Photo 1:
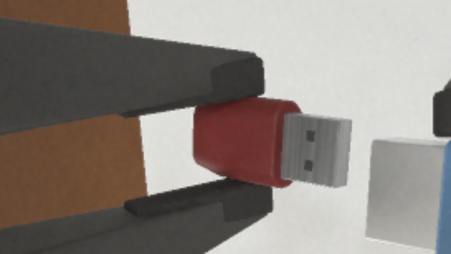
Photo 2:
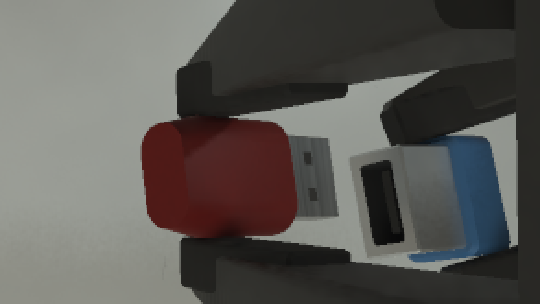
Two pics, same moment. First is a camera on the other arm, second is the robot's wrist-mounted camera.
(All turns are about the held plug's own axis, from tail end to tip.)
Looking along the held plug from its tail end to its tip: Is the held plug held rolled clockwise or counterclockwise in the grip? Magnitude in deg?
9 degrees counterclockwise
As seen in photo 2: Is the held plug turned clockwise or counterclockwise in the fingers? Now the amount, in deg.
9 degrees counterclockwise
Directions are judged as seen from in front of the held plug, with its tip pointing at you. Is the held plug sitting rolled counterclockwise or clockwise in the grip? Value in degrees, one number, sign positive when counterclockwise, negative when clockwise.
-9
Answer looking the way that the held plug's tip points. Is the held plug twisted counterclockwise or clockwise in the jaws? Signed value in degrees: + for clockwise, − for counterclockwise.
-9
